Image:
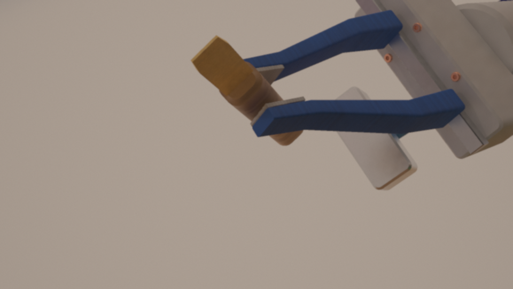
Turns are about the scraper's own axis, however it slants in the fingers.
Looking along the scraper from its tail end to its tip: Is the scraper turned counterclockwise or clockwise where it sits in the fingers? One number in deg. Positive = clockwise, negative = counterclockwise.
10
